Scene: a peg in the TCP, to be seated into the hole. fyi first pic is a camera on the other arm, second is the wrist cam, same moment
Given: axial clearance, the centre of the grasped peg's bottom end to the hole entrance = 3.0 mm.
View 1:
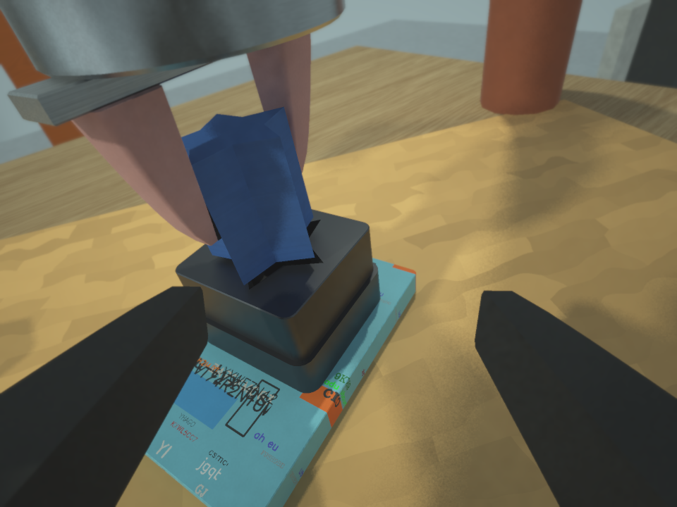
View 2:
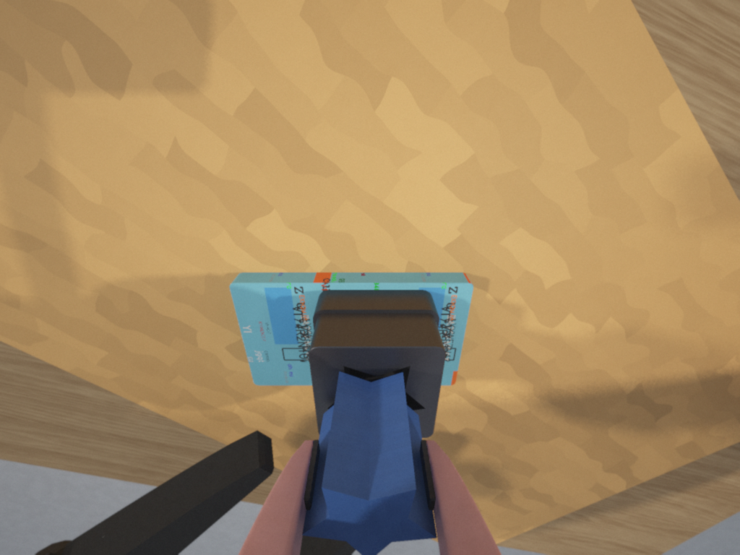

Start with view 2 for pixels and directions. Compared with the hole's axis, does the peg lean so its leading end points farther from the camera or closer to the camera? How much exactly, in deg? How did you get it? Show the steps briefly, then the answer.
If it were straight, the peg would be seen about 51° from end-on
It's seen about 48° from end-on
Its rear end leans 51 - 48 = 3° closer to the camera, so its leading end points farther from the camera
=> 3 deg farther
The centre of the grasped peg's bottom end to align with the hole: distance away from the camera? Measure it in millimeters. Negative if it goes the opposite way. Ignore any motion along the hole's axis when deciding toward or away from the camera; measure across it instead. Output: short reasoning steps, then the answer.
View 2: leading end at [370, 403], hole at [376, 397]
View 1: leading end at [268, 244], hole at [273, 246]
Let g be the gap along the axis, d the offset away from view 2's camera, and s the offset to the right in view 2
s ≈ -2.5 mm
In view 2 it looks 2.3 mm out along the axis: 0.77 g + 0.64 d + 0.01 s = 2.3
In view 1 it looks 1.4 mm out along the axis: 0.81 g - 0.45 d + 0.39 s = 1.4
Solving: g = 3.0 mm, d = 0.1 mm
=> -0.1
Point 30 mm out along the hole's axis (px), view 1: [253, 179]
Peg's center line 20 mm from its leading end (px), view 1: [251, 200]
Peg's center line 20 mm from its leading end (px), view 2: [370, 445]
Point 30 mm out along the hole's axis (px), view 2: [378, 466]
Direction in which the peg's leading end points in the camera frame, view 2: [0.02, -0.43, 0.90]
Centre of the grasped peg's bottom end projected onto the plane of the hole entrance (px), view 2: [370, 397]
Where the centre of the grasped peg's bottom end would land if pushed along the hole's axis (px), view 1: [270, 250]
